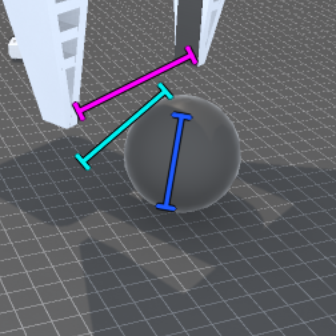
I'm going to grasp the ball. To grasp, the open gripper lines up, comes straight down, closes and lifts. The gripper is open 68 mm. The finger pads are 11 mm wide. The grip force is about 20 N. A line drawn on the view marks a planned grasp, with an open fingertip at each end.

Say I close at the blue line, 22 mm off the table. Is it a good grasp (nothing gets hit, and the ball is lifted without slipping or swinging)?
Yes.
